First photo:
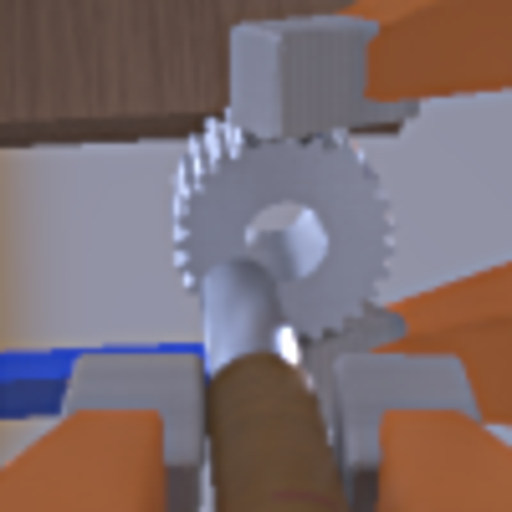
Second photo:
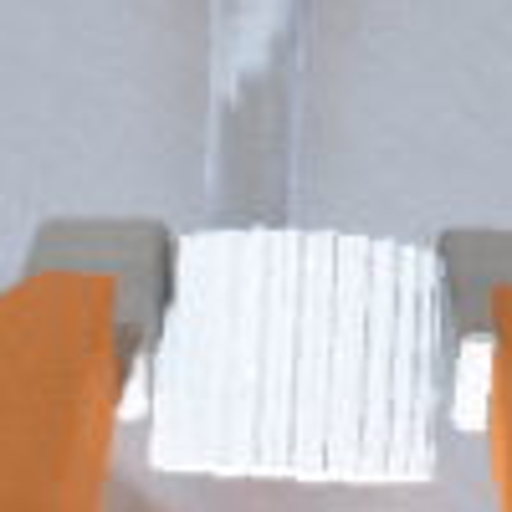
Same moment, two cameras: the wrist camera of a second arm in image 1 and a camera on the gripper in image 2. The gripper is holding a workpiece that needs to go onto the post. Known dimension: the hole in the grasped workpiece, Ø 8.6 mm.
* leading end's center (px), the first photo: (286, 242)
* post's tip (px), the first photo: (238, 295)
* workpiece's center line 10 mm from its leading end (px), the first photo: (277, 216)
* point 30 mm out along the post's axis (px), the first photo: (222, 211)
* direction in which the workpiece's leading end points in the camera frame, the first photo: [0.04, 0.44, -0.90]
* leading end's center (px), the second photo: (304, 256)
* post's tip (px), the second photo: (249, 229)
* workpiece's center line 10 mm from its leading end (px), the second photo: (298, 375)
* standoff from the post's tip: 3.2 mm
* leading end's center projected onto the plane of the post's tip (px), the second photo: (305, 219)
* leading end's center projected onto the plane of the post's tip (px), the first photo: (289, 251)
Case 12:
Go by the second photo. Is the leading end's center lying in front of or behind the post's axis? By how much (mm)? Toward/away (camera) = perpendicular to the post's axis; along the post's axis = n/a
5.2 mm in front
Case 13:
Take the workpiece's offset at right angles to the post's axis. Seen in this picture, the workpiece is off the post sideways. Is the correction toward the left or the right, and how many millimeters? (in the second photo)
Toward the left, 4.7 mm
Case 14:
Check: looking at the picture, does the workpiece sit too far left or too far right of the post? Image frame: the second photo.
Too far right
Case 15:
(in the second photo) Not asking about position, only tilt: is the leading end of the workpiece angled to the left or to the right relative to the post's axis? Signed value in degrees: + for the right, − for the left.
1.1
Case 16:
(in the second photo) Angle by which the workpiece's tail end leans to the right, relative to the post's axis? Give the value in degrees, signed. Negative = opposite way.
-1.1
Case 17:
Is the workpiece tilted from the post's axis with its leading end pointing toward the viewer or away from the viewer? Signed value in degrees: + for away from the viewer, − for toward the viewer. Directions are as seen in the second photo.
0.1
